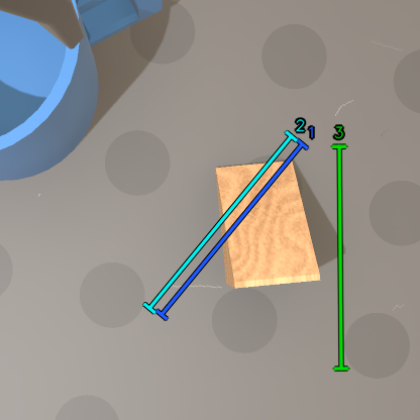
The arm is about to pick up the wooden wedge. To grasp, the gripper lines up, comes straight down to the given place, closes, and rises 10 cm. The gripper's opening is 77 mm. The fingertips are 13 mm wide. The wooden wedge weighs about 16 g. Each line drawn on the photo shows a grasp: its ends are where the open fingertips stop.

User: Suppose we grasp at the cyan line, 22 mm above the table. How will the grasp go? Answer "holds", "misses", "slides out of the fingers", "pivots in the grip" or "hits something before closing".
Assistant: slides out of the fingers
